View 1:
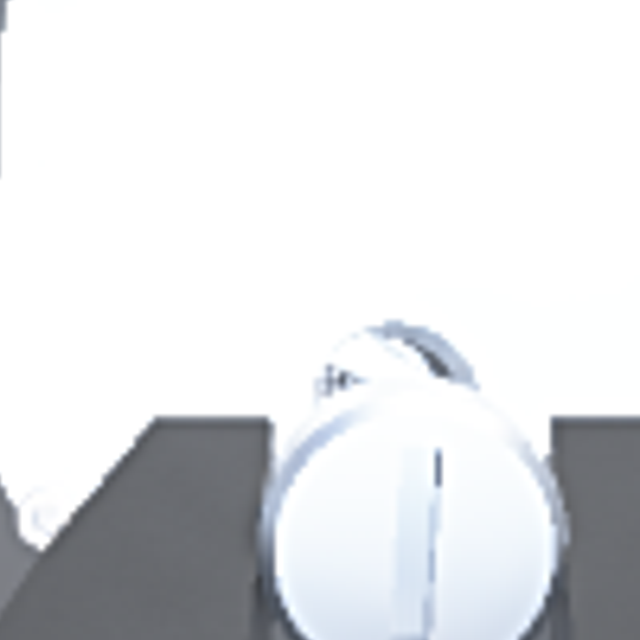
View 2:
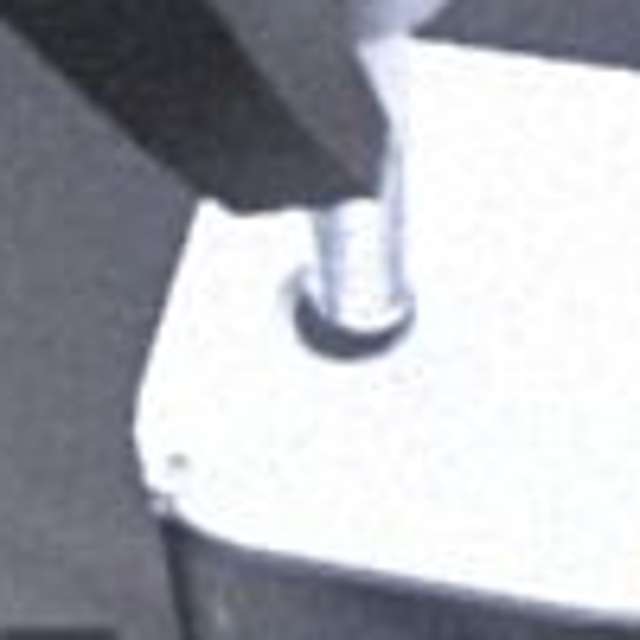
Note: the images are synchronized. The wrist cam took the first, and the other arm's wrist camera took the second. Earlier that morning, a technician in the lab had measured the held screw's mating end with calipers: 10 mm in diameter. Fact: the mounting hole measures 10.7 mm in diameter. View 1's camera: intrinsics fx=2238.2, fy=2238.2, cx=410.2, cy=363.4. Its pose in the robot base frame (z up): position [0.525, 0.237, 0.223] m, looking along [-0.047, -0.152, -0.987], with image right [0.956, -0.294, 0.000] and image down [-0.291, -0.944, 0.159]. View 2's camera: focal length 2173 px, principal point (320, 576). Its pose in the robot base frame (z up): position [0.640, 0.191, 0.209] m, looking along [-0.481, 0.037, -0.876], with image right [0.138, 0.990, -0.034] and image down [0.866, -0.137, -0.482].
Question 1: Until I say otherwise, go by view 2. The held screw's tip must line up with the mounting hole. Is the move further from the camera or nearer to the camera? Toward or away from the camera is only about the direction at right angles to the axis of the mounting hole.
Nearer

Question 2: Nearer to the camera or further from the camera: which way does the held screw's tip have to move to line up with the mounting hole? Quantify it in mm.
1.6 mm nearer

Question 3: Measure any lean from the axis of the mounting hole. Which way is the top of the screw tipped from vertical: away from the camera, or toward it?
toward
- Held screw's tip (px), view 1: (374, 391)
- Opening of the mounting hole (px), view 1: (396, 406)
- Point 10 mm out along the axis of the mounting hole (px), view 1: (395, 428)
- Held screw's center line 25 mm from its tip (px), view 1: (389, 449)
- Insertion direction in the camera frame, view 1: [0.00, -0.16, 0.99]
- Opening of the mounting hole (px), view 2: (345, 306)
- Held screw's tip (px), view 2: (361, 290)
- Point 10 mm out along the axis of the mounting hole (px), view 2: (342, 243)
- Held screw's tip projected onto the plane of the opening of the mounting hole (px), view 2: (361, 292)
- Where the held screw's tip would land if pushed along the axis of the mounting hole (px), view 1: (374, 390)
